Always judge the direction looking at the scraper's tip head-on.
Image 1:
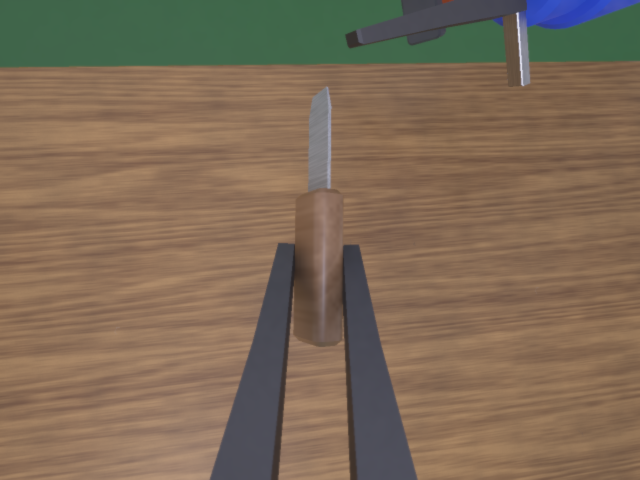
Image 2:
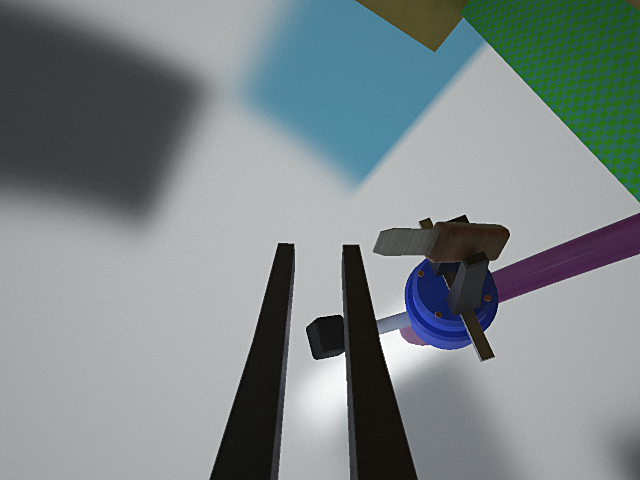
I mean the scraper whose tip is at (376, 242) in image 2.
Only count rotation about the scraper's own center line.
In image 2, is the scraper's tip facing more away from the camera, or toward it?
Toward

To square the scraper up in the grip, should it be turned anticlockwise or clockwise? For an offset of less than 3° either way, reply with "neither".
Clockwise

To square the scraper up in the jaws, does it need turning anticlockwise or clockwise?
Clockwise
